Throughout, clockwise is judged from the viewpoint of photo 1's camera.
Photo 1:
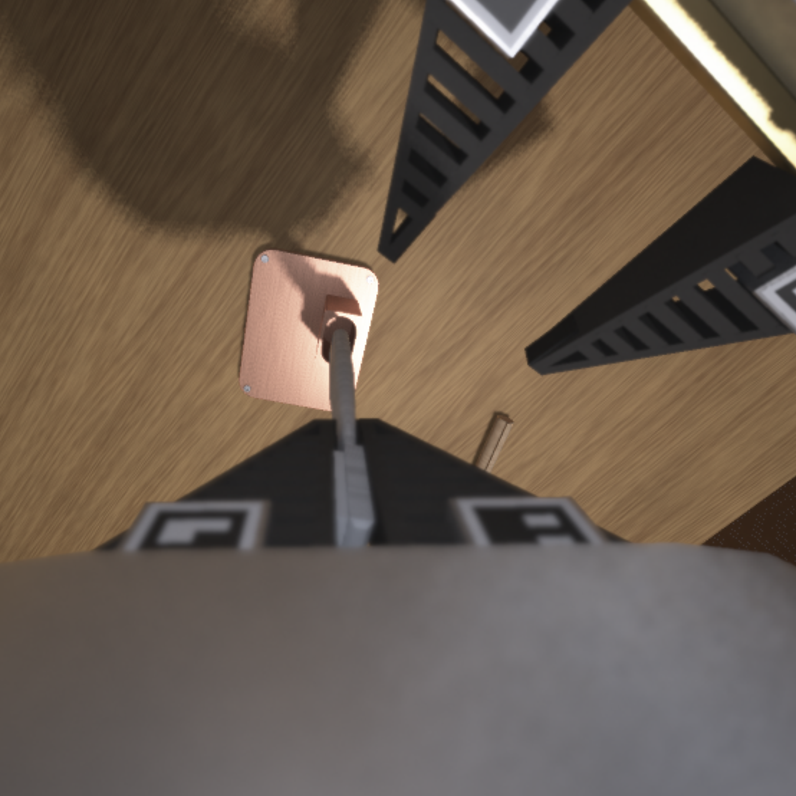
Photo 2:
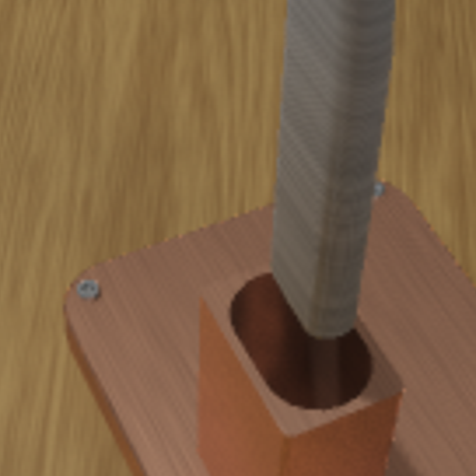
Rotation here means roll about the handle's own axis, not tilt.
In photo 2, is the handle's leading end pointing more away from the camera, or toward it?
Away

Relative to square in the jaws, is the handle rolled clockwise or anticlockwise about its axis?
Clockwise
